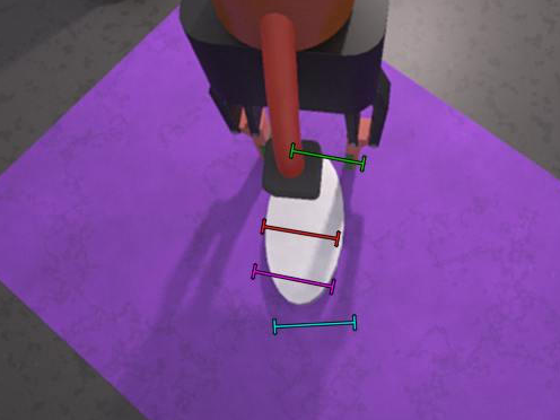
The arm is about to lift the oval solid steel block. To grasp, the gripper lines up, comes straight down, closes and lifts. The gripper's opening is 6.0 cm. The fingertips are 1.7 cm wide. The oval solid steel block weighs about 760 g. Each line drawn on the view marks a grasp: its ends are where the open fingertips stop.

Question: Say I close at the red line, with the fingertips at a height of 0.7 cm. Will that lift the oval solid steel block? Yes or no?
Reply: No
